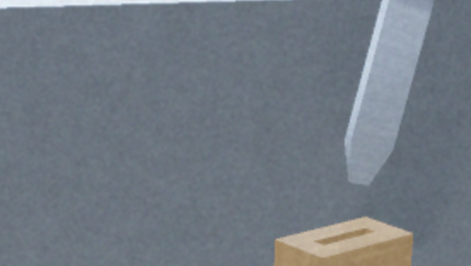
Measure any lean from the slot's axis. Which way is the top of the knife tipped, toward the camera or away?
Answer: away
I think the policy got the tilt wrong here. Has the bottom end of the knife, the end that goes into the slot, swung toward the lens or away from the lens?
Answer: toward
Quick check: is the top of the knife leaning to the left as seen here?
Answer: No.
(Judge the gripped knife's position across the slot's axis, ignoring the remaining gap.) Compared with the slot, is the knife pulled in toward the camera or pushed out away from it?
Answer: Pushed out
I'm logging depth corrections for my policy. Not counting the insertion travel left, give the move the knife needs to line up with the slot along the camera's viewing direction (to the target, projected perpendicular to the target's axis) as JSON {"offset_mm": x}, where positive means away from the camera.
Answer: {"offset_mm": -20.9}
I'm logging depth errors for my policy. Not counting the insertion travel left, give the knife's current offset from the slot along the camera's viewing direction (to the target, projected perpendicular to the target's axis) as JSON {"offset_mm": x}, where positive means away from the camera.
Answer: {"offset_mm": 20.9}
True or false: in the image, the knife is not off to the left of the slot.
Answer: True
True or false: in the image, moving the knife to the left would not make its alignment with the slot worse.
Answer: True
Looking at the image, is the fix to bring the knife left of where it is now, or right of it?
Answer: The fix is to bring it left.
